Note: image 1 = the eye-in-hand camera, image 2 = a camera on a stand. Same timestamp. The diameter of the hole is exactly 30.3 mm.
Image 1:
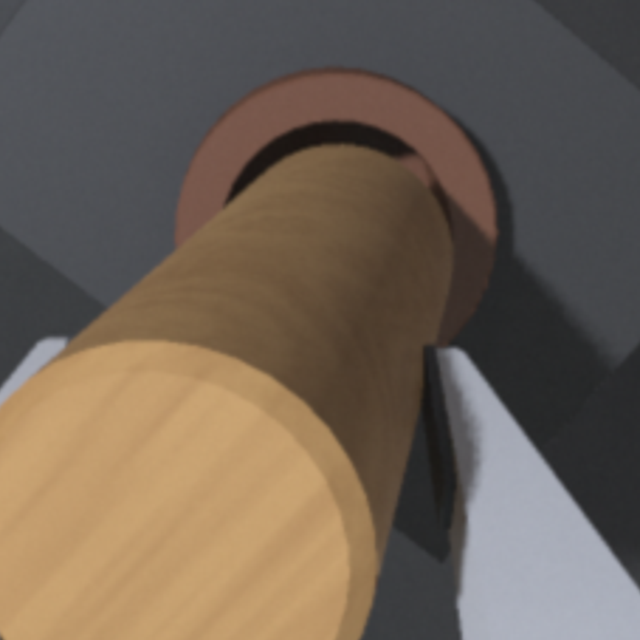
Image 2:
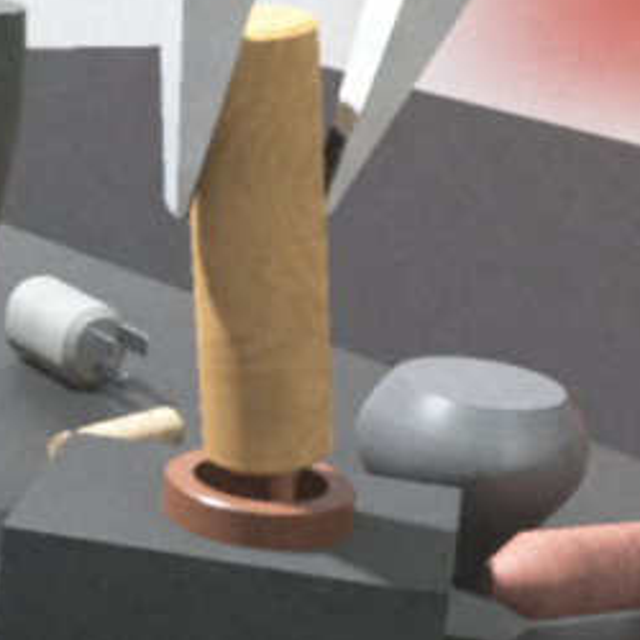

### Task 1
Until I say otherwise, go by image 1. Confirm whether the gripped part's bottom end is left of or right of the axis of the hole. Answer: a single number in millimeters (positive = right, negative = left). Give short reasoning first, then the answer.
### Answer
Leading end at (341, 255), hole at (336, 237)
Gap along the axis ≈ 6.4 mm
Pushed straight in, it lands at (338, 244)
Its miss has a component of 2.8 px right
Scale that way ≈ 7.72 px/mm
Offset = 2.8 / 7.72 = 0.4 mm
=> 0.4
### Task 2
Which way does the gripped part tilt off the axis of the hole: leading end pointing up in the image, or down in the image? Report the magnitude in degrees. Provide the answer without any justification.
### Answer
down, 1°
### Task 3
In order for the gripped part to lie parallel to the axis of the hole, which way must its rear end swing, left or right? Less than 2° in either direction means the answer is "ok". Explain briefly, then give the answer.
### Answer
Leading end at (341, 255)
50 mm back along its center line: (274, 364)
If it were straight, that would be at (369, 373)
The difference has a component of 94.5 px left
At about 10.74 px/mm, that's 94.5 / 10.74 = 8.8 mm
Its rear end leans asin(8.8 / 50) = 10° that way, so its leading end points right
=> right
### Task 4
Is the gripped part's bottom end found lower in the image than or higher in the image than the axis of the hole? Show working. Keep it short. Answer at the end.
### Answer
Leading end at (341, 255), hole at (336, 237)
Gap along the axis ≈ 6.4 mm
Pushed straight in, it lands at (338, 244)
Its miss has a component of 7.6 px down in the image
Scale that way ≈ 7.6 px/mm
Offset = 7.6 / 7.6 = 1.0 mm
=> lower
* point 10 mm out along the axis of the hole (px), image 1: (339, 253)
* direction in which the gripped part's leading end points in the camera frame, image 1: [0.18, -0.26, 0.95]
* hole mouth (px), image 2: (261, 478)
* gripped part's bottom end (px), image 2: (268, 452)
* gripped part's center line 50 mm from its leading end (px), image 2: (258, 232)
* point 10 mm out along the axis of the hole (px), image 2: (266, 435)
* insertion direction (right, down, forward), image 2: [-0.11, 0.96, 0.25]
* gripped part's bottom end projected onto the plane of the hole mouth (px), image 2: (264, 480)
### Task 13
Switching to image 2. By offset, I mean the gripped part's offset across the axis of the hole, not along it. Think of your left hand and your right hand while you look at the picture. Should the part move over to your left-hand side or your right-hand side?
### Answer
It should move over to the left-hand side.
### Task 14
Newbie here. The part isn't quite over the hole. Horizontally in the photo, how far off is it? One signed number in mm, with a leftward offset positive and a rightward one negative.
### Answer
-0.9 mm
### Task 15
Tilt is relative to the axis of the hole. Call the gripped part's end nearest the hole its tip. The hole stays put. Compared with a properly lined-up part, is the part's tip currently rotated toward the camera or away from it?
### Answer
The tip is rotated 5° away from the camera.
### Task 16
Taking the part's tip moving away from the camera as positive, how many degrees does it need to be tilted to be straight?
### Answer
-5°
